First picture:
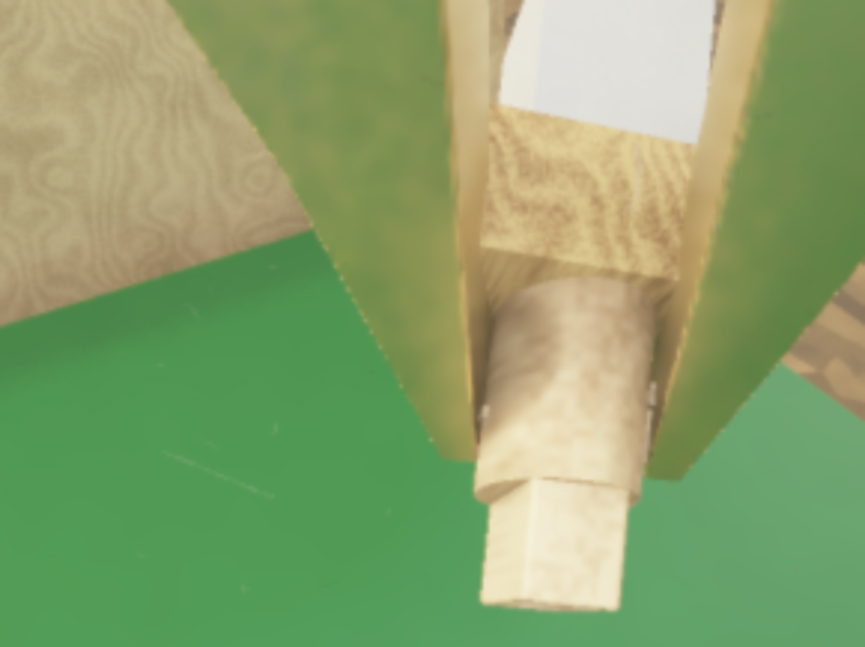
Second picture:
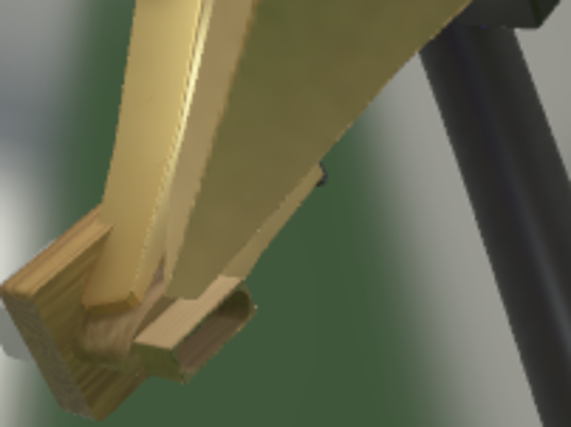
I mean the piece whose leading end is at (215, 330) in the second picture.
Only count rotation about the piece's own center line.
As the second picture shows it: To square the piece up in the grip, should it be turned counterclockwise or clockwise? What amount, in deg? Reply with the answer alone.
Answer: counterclockwise, 12°
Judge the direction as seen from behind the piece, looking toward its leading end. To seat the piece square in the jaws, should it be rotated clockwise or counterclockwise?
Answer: clockwise
